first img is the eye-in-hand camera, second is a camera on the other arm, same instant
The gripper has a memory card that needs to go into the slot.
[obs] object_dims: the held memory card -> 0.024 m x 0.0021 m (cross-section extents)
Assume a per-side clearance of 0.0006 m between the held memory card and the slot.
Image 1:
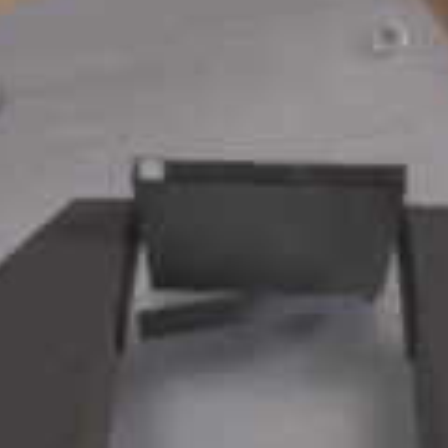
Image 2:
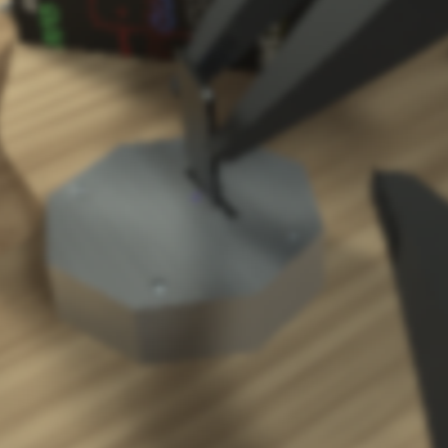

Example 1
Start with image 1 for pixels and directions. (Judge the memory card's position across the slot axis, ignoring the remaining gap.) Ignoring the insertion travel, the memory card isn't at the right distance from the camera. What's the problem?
It's too far from the camera.
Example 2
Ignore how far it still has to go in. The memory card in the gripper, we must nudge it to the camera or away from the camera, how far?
To the camera, 1 mm.
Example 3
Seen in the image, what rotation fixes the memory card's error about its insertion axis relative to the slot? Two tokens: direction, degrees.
anticlockwise 11
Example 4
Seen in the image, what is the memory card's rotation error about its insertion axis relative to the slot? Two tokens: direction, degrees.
clockwise 11
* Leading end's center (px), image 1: (267, 284)
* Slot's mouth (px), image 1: (256, 306)
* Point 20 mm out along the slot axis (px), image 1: (256, 244)
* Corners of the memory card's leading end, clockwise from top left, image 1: (151, 272), (383, 277), (383, 296), (151, 292)
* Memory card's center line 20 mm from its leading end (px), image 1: (269, 219)
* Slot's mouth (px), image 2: (210, 192)
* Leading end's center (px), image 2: (203, 181)
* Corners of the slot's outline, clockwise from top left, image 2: (182, 170), (193, 166), (241, 215), (229, 220)
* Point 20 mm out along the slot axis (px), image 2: (205, 127)
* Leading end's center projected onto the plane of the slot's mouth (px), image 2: (203, 191)
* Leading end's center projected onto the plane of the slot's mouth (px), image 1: (267, 293)
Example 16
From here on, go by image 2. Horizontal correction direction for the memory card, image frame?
right
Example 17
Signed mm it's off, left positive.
2 mm
